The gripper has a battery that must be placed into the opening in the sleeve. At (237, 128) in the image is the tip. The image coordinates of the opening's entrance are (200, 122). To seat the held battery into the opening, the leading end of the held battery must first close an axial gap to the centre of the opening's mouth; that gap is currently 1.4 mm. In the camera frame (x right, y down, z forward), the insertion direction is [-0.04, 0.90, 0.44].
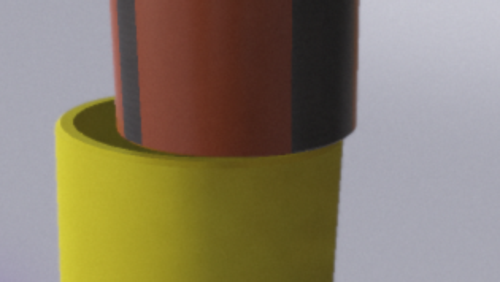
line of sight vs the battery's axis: 76 degrees
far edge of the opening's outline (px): (202, 93)
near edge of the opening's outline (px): (198, 157)
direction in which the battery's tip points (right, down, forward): [0.00, 0.90, 0.44]
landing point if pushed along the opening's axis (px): (236, 147)
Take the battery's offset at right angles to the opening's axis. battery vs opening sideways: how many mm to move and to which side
2.9 mm, left
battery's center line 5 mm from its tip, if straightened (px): (239, 62)
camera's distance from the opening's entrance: 10.4 cm
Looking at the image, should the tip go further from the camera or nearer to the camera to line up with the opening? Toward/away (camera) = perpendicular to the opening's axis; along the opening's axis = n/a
further
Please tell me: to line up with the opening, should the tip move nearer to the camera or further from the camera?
further
